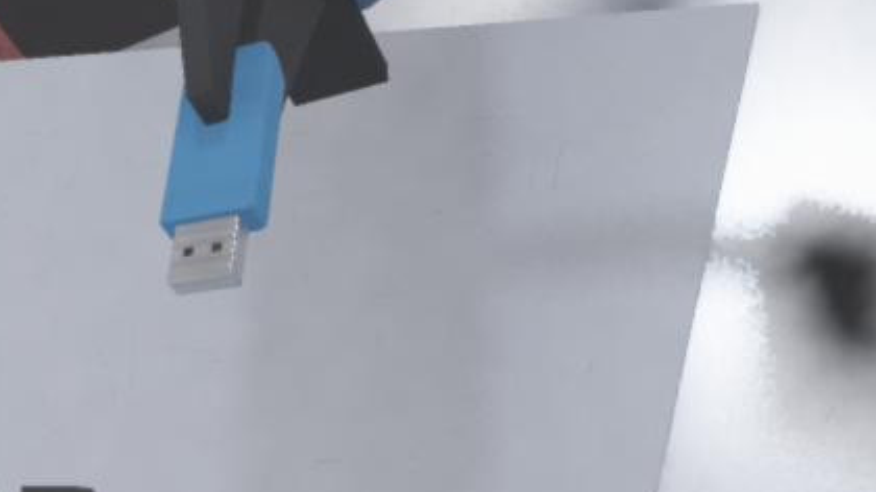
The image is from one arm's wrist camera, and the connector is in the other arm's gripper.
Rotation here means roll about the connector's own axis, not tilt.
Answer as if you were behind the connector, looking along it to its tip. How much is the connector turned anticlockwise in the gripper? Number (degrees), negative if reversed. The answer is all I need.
0.2
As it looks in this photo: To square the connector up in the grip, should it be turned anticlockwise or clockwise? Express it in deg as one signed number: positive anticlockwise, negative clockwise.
0.2
